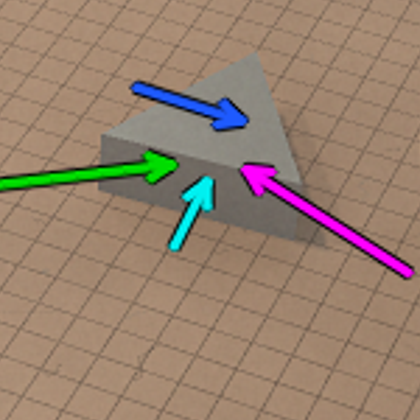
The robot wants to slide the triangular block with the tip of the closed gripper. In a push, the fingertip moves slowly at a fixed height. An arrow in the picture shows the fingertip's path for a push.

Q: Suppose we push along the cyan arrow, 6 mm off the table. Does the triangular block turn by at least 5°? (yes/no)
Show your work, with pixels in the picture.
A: The push goes from (174, 246) to (207, 181).
In the picture, it goes mostly up.
The center of mass is at (217, 150). Projected to the push's height, it's at (216, 159).
The push's line passes through the center of mass.
Pushing up, through the center of mass, slides it with almost no turn.
Answer: no
